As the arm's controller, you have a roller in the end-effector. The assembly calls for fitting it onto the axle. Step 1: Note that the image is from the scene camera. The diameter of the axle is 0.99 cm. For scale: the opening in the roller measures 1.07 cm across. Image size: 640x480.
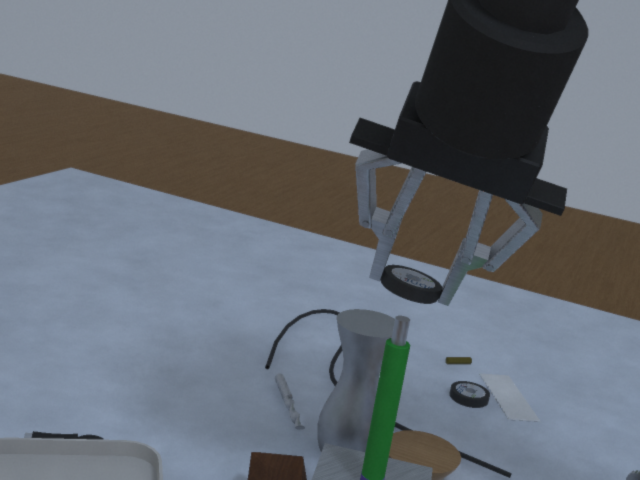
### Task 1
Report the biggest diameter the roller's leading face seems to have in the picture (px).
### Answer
60
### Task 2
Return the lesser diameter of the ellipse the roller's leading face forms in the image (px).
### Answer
19
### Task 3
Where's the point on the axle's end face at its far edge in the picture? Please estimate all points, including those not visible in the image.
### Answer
(403, 315)
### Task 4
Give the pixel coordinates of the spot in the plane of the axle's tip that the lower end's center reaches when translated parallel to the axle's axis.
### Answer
(403, 318)
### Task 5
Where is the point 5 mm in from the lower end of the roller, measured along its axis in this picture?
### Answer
(411, 283)
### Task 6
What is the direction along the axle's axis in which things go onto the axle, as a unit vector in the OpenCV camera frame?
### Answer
[-0.15, 0.94, 0.31]
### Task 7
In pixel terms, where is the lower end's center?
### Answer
(408, 290)
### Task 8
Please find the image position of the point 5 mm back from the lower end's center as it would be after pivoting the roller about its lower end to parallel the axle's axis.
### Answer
(410, 283)
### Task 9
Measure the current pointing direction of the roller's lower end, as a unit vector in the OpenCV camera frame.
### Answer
[-0.30, 0.91, 0.29]
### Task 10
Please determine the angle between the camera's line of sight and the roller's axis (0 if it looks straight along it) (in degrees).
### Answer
72
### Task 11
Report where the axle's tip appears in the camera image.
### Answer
(402, 318)
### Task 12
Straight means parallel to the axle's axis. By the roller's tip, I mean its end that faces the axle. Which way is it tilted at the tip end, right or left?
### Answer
left
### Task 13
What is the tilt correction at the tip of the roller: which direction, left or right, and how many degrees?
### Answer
Right, 9°
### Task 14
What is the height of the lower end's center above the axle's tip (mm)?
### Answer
20.1
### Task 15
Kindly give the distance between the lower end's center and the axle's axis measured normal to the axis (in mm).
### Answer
0.3
